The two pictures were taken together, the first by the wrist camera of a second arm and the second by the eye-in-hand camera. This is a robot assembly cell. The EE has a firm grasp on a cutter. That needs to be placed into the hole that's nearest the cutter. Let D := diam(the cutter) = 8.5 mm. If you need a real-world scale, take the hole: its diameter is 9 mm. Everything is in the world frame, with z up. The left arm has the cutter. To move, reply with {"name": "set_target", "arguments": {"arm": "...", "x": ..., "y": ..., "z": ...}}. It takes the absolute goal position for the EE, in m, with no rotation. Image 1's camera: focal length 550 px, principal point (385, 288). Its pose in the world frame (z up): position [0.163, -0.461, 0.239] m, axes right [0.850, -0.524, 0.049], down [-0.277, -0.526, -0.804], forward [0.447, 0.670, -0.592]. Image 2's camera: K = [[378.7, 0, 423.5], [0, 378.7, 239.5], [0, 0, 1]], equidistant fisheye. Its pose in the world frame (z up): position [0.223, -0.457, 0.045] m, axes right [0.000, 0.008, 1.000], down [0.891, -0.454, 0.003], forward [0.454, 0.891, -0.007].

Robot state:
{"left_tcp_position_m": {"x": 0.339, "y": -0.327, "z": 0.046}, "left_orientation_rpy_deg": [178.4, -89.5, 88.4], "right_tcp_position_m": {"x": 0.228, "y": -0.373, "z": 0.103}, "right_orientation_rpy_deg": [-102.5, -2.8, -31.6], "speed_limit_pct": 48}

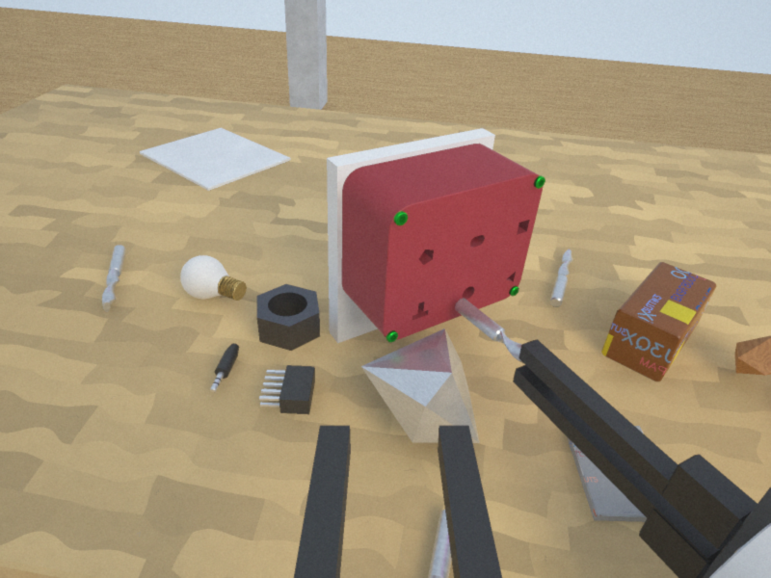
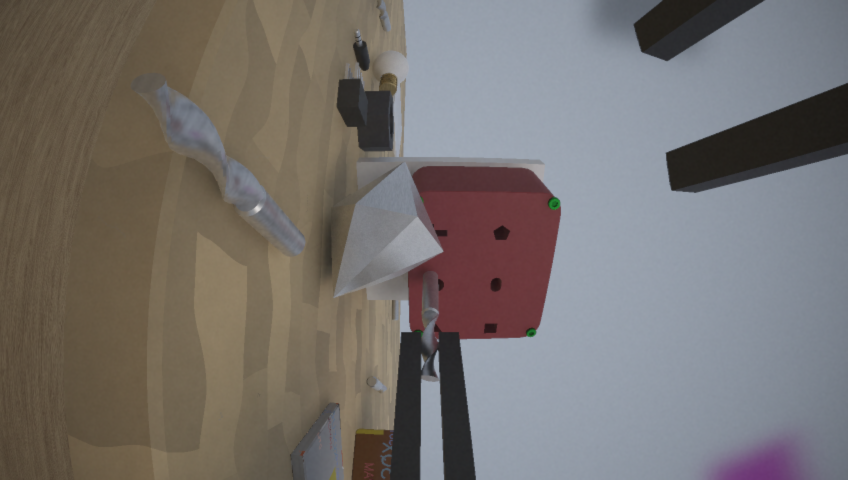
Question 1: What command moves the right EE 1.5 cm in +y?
{"name": "set_target", "arguments": {"arm": "right", "x": 0.228, "y": -0.358, "z": 0.103}}
